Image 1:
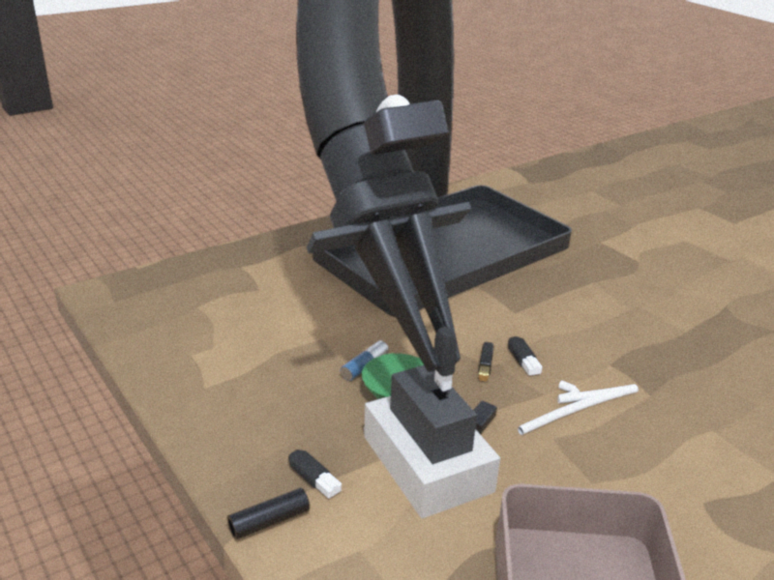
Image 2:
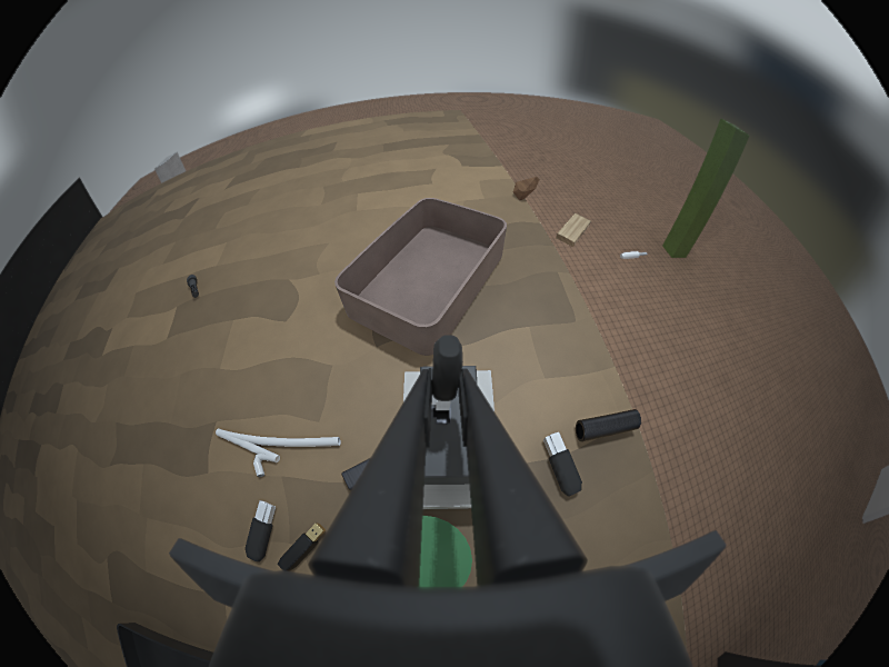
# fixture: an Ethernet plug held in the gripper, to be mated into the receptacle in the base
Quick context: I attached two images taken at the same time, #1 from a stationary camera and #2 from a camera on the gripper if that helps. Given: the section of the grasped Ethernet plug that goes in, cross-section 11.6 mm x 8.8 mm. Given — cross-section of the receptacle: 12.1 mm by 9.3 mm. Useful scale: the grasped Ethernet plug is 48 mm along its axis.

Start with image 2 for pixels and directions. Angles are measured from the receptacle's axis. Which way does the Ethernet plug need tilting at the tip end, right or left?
Right
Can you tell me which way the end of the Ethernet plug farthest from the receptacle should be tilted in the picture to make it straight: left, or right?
Left
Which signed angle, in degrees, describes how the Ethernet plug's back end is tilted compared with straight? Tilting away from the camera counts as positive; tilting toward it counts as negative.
+4°
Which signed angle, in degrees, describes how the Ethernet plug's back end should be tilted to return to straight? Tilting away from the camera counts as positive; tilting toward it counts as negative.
-4°
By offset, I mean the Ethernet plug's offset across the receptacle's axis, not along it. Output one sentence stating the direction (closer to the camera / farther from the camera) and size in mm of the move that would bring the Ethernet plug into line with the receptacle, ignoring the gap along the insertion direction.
Move it 3.0 mm closer to the camera.
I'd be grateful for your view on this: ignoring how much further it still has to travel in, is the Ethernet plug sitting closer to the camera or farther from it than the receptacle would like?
farther
